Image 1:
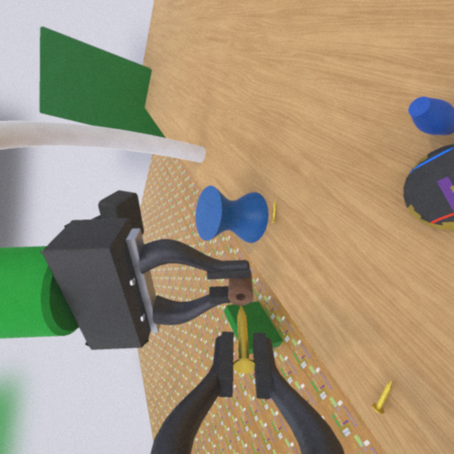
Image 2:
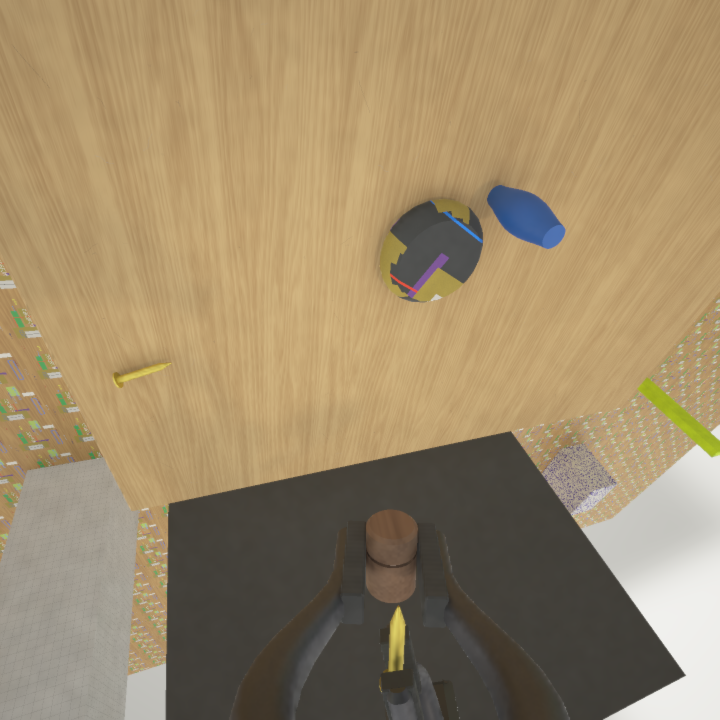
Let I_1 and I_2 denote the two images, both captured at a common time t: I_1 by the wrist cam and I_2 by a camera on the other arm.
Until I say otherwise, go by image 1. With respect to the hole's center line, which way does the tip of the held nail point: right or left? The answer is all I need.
Left
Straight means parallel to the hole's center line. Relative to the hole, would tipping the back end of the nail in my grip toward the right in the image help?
No
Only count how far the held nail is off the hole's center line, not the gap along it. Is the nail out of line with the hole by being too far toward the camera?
Yes
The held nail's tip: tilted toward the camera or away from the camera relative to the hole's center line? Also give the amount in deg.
Toward, 1°
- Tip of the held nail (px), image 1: (241,305)
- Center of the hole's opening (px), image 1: (240,297)
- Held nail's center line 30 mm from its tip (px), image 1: (243,350)
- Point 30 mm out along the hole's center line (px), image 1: (241,336)
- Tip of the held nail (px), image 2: (398,606)
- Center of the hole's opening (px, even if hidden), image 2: (390,583)
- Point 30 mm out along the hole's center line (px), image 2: (389,649)
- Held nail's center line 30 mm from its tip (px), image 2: (395,668)
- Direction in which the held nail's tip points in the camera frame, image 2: [0.01, -0.95, -0.30]
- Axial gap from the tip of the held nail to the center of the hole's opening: 10.1 mm
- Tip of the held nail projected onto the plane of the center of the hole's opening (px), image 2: (399,583)
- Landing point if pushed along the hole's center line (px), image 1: (240,294)
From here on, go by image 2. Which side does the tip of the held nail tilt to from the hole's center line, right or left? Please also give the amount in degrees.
Right, 1°
